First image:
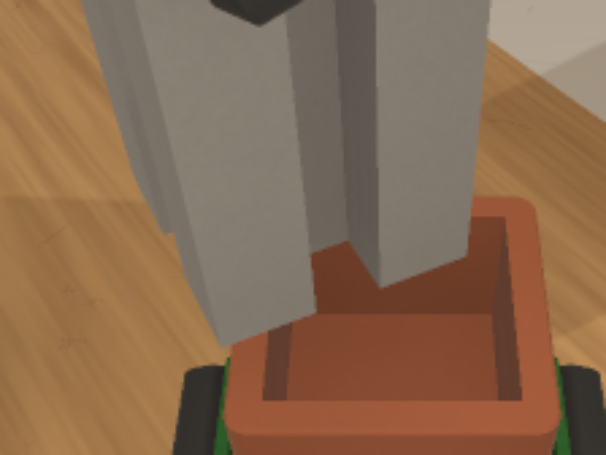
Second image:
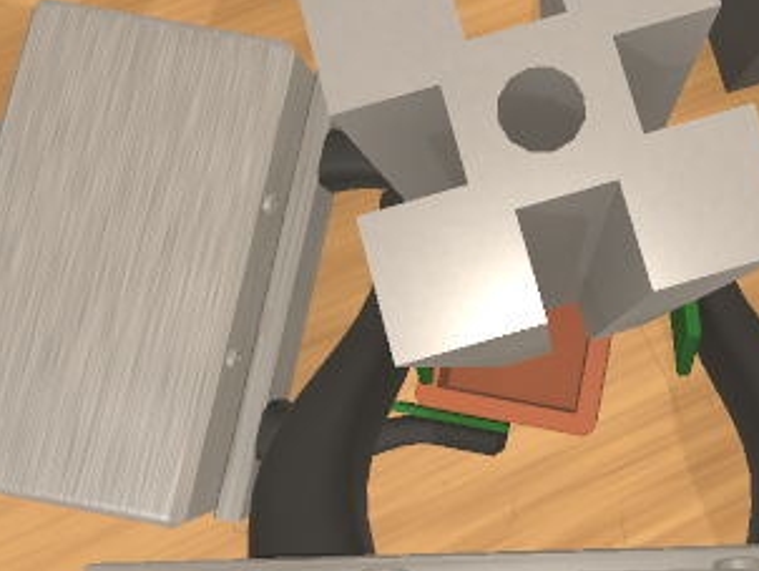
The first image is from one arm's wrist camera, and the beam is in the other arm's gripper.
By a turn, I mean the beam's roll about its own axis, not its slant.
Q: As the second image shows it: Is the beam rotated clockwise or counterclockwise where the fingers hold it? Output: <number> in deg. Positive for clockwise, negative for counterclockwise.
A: -14.4
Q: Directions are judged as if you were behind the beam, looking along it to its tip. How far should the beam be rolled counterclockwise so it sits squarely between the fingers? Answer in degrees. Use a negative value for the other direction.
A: -14.4
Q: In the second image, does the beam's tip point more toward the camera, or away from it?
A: away
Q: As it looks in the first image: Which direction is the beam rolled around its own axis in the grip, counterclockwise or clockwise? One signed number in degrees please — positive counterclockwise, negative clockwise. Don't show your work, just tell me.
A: 14.4
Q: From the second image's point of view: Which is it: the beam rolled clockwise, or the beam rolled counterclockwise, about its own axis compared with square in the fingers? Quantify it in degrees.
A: 14.4° counterclockwise
